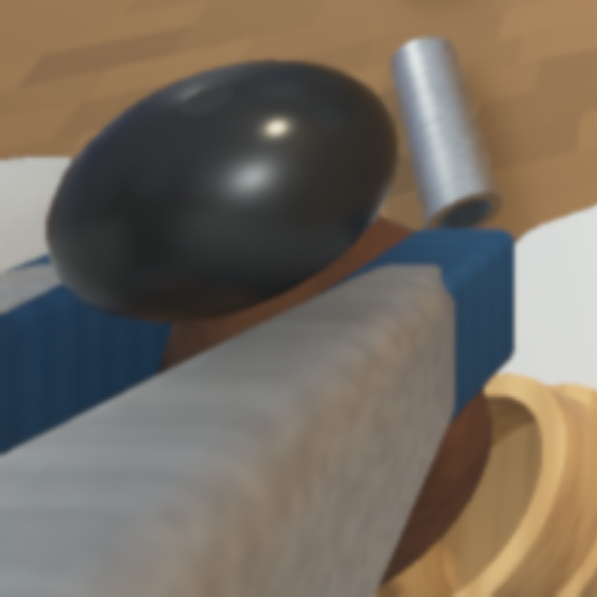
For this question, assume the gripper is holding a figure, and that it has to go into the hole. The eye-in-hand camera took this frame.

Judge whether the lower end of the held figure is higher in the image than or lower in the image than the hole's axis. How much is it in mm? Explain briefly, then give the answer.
Leading end at (386, 480), hole at (457, 492)
Gap along the axis ≈ 14.5 mm
Pushed straight in, it lands at (456, 494)
Its miss has a component of 1.2 px down in the image
Scale that way ≈ 12.37 px/mm
Offset = 1.2 / 12.37 = 0.1 mm
=> lower, 0.1 mm
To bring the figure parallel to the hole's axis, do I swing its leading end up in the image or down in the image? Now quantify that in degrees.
up, 15°
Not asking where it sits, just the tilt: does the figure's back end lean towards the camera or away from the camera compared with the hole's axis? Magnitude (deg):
towards, 11°
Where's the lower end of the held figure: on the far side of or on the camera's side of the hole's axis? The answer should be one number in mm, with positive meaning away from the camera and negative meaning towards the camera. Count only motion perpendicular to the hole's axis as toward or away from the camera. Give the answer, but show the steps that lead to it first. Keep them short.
Leading end at (386, 480), hole at (457, 492)
Gap along the axis ≈ 14.5 mm
Pushed straight in, it lands at (456, 494)
Its miss has a component of 0.2 px towards the camera
Scale that way ≈ 7.63 px/mm
Offset = 0.2 / 7.63 = 0.0 mm
=> 0.0
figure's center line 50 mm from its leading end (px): (248, 188)
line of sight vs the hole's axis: 30°
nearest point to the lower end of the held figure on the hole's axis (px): (387, 479)
